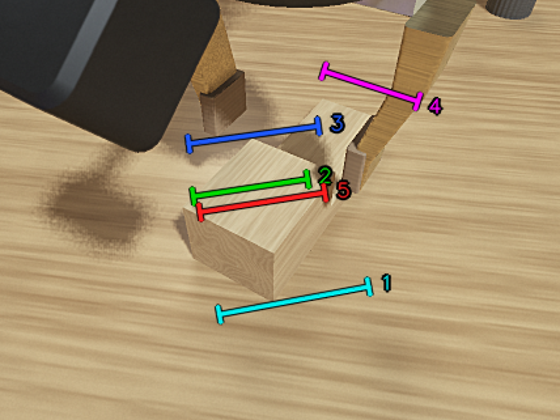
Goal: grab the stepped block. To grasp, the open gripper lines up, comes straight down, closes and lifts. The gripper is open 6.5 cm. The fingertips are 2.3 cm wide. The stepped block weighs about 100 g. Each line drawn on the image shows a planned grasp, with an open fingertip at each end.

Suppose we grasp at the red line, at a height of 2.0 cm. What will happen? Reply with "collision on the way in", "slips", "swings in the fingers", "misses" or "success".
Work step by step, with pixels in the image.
Open fingertips: (199, 212) and (324, 192)
Way in: a finger hits the stepped block at (196, 205).
Answer: collision on the way in
